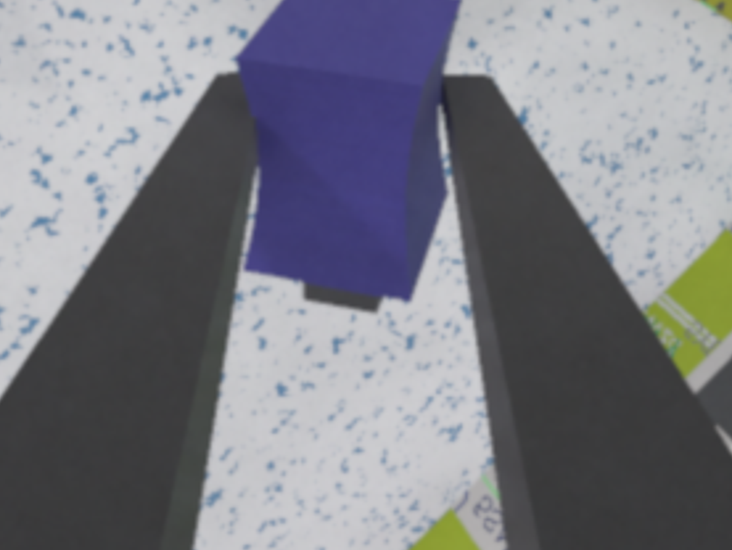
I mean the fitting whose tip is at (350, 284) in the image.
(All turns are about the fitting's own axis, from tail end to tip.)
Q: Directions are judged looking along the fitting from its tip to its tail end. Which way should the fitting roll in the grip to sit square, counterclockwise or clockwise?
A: clockwise
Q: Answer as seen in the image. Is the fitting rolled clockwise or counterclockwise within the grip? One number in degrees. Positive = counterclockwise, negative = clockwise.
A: -15
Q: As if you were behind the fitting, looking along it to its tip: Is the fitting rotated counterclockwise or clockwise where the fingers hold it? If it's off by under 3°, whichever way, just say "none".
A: clockwise
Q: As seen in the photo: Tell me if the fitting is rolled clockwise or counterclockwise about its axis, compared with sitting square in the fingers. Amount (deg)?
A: clockwise, 15°
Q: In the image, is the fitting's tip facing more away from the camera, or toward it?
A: away
